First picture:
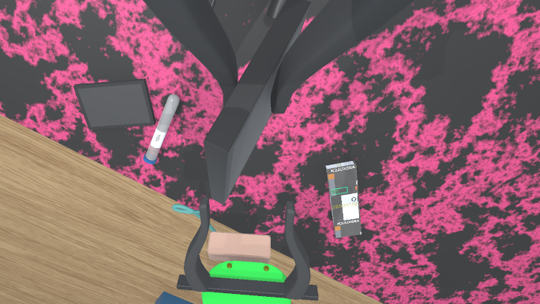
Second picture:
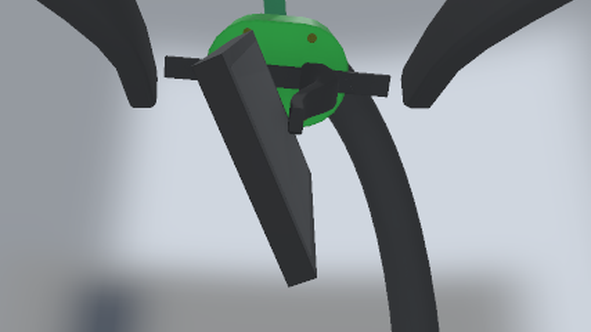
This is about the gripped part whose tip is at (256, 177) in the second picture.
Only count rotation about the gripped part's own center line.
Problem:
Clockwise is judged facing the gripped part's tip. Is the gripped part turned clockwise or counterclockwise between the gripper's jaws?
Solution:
Counterclockwise
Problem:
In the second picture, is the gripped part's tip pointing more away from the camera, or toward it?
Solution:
Toward
